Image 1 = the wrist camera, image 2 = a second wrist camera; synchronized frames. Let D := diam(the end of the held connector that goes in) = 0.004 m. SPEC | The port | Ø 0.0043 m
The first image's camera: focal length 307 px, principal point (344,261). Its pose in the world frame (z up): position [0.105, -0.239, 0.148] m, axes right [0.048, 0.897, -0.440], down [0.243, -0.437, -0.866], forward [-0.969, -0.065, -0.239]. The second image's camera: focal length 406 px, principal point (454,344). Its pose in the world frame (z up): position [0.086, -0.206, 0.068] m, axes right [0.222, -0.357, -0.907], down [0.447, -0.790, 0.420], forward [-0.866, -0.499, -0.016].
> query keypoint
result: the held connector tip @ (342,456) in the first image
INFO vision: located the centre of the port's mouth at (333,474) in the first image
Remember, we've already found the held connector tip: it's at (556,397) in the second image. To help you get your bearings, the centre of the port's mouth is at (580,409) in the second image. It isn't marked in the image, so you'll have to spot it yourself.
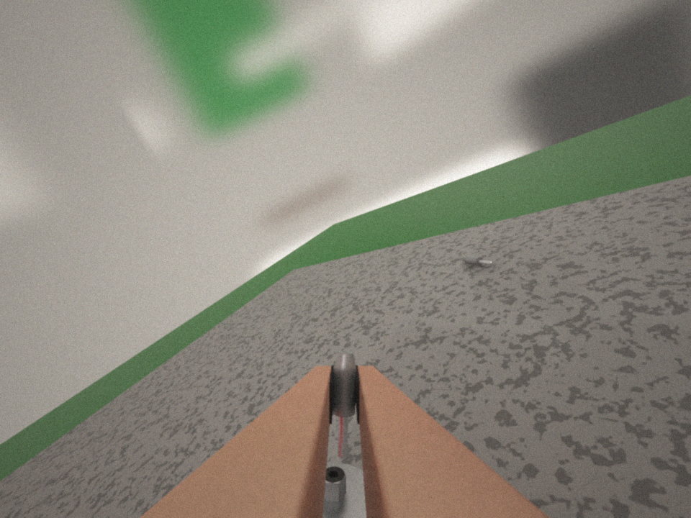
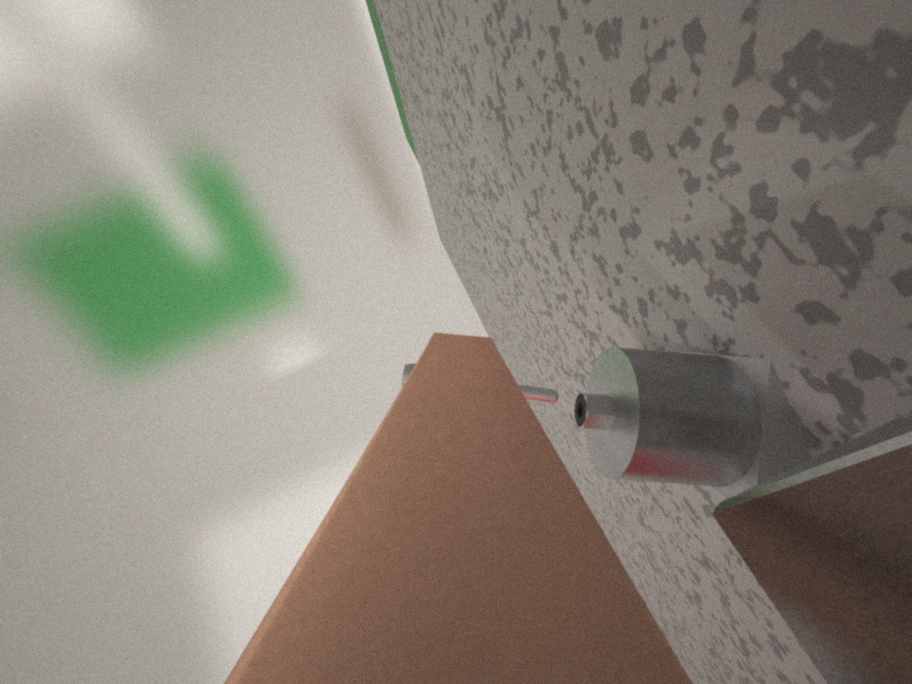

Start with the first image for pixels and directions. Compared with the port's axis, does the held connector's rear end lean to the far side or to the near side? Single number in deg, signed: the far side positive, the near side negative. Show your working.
If it were straight, the held connector would be seen about 57° from end-on
It's seen about 60° from end-on
Its rear end leans 60 - 57 = 3° to the far side, so its leading end points to the near side
Final answer: 3
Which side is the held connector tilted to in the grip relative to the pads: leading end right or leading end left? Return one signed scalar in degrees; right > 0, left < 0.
-2
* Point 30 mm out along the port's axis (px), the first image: (333,402)
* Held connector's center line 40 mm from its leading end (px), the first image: (345,359)
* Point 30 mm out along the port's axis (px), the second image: (474,401)
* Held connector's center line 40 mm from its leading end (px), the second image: (414,376)
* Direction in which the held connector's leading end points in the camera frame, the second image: [0.99, 0.14, 0.00]
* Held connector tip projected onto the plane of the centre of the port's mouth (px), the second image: (583,399)
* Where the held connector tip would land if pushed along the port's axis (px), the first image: (342,473)
